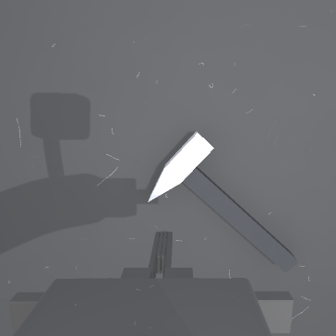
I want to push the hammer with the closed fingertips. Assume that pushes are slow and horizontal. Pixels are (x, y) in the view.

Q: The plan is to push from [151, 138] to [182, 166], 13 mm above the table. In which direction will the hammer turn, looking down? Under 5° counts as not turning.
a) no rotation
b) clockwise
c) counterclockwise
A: a
